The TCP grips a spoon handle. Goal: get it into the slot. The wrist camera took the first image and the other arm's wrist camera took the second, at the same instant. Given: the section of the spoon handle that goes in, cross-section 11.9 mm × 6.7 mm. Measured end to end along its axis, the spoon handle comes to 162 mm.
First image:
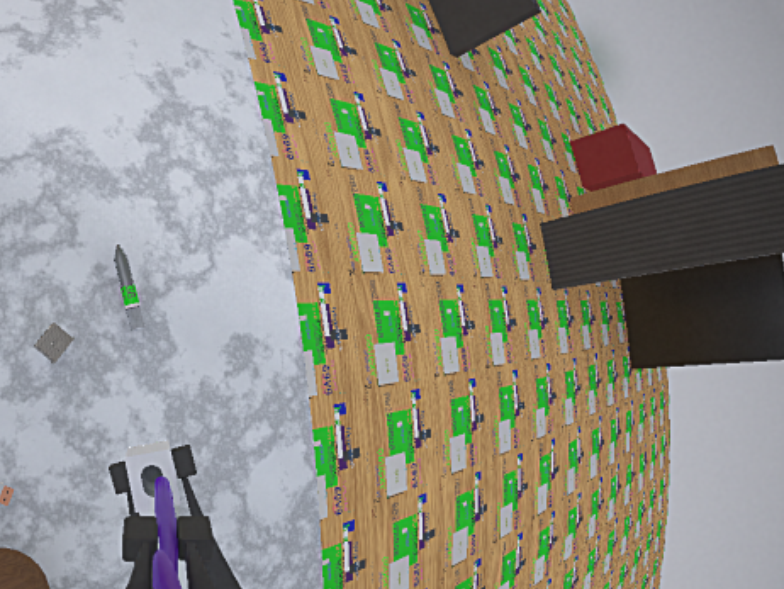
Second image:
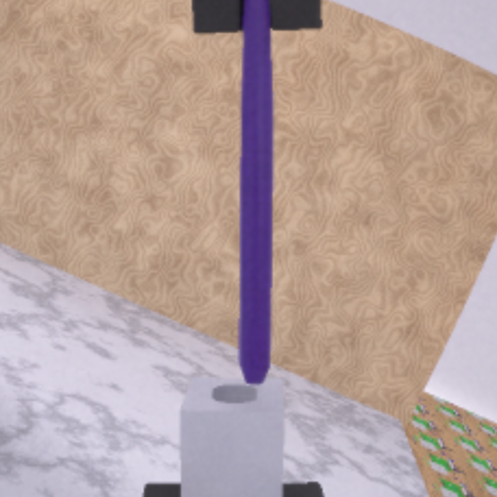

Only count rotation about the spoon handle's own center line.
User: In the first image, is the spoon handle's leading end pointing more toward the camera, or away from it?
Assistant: Away
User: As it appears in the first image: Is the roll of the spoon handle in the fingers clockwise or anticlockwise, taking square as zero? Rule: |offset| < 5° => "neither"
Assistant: Anticlockwise
